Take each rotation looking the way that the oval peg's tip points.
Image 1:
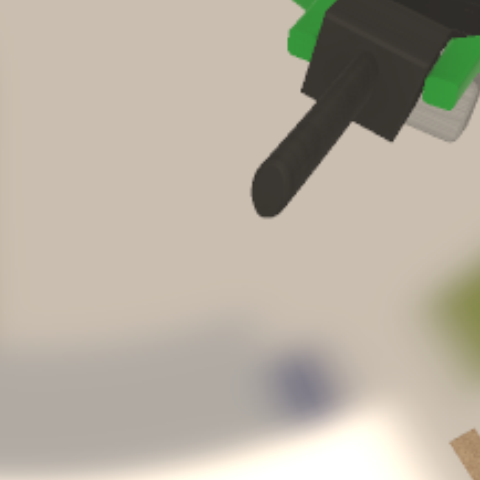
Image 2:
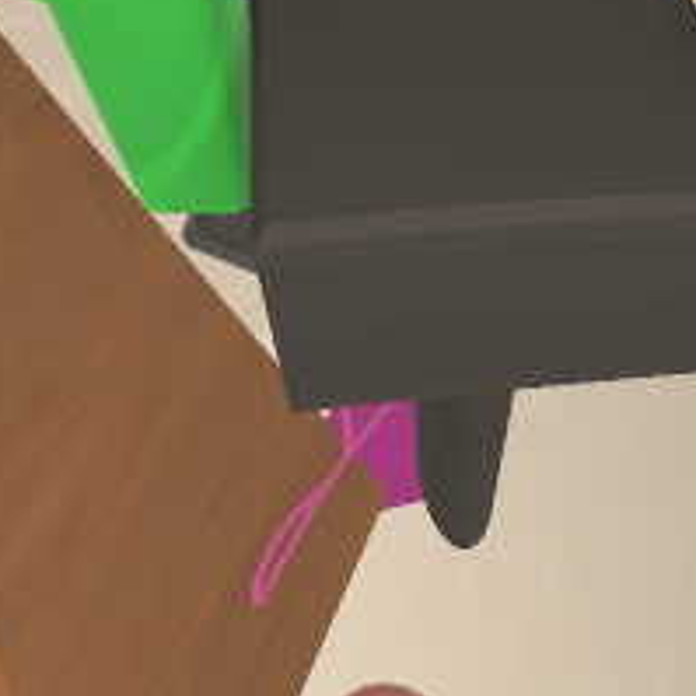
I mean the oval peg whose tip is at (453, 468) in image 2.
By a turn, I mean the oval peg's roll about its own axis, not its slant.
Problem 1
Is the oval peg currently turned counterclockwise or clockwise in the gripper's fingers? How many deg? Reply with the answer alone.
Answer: counterclockwise, 12 degrees
